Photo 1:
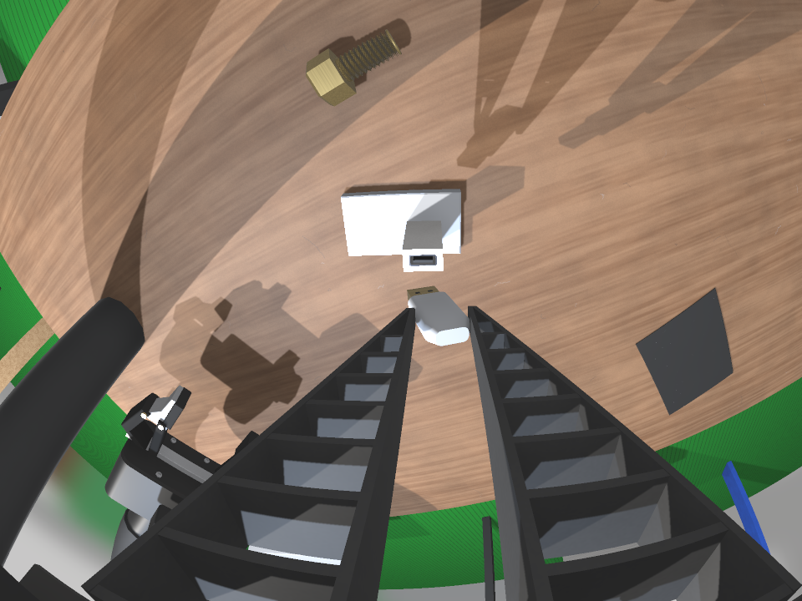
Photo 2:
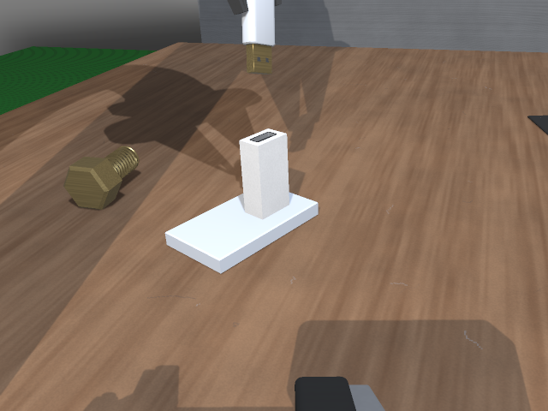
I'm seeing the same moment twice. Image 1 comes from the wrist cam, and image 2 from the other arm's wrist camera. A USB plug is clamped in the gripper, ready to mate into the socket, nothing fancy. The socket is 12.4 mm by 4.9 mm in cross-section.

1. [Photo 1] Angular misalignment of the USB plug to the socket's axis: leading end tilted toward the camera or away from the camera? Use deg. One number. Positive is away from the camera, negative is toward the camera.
14

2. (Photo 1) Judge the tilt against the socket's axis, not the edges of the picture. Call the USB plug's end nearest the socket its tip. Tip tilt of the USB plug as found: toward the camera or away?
As found, the tip is tilted 14° away from the camera.

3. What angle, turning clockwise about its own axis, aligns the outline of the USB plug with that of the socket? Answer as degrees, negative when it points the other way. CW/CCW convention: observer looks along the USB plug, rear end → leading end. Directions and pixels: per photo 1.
1

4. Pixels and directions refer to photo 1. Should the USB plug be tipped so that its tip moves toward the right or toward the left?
Its tip should move toward the right.

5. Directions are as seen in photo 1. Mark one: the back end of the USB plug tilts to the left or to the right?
right
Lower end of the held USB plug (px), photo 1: [421, 292]
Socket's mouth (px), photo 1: [422, 260]
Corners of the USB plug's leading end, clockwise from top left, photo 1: [406, 289], [434, 285], [435, 295], [407, 299]
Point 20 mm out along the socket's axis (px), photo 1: [421, 280]
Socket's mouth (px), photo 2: [263, 136]
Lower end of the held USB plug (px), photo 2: [259, 73]
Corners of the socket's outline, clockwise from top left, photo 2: [250, 139], [268, 132], [276, 134], [257, 141]
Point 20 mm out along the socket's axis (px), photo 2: [260, 95]
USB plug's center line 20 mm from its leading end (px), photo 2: [258, 26]
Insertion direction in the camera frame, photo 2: [0.05, 0.88, 0.46]
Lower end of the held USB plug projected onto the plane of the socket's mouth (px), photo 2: [263, 136]
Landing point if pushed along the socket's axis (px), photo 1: [422, 260]
